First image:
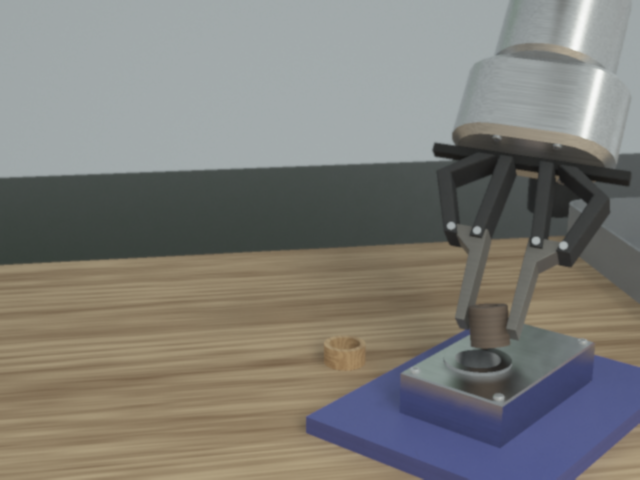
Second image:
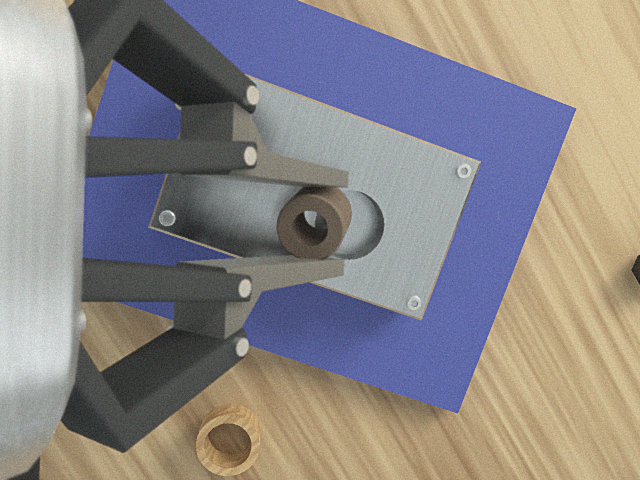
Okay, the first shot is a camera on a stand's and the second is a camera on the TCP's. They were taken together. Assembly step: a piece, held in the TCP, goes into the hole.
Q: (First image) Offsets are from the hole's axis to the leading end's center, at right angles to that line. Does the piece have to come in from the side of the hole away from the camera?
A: Yes
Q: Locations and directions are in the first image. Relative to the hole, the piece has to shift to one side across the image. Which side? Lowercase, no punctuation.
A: left
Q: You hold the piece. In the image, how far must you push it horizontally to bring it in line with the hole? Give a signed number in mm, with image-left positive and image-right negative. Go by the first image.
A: +6.4 mm
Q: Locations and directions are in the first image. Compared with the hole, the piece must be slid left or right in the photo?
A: Left
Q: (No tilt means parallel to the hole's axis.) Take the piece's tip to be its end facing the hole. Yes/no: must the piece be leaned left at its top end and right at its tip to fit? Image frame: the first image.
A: no
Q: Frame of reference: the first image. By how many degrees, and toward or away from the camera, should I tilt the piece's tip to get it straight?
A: 14 degrees, away from the camera.
